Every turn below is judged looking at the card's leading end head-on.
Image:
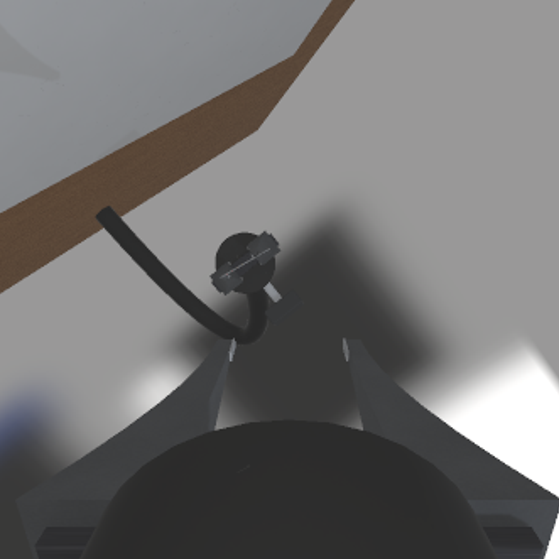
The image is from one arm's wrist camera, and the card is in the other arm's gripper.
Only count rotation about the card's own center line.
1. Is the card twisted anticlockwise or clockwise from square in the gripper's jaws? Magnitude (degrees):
9 degrees clockwise
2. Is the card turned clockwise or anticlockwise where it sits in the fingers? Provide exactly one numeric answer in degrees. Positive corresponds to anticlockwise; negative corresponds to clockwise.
-9
